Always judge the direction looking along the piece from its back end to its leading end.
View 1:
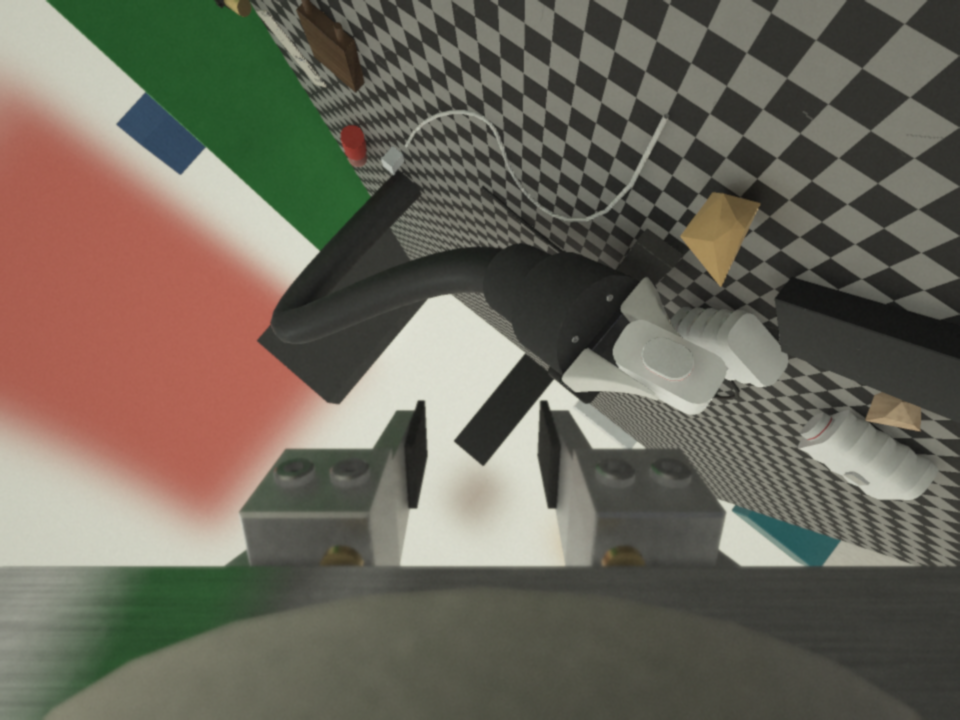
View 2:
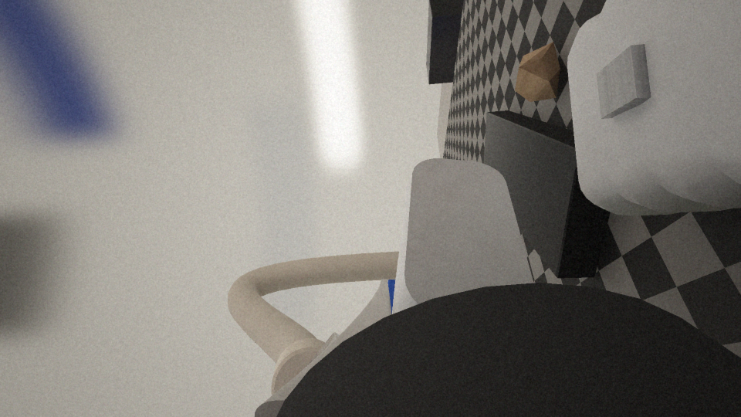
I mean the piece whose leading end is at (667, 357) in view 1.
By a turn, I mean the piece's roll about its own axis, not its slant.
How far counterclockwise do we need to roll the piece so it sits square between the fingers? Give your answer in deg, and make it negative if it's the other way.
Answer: 8
